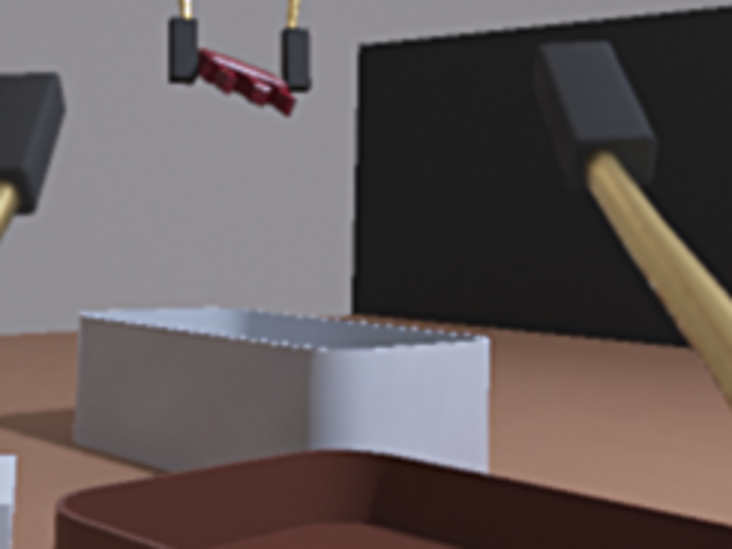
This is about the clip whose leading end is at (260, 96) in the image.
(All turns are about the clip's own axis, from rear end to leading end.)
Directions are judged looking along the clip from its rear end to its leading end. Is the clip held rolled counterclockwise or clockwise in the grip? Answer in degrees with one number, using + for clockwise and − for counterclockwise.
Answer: -16
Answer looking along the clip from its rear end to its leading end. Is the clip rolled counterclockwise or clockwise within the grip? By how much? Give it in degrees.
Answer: 16° counterclockwise
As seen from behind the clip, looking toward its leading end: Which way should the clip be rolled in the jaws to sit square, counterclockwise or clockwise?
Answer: Clockwise
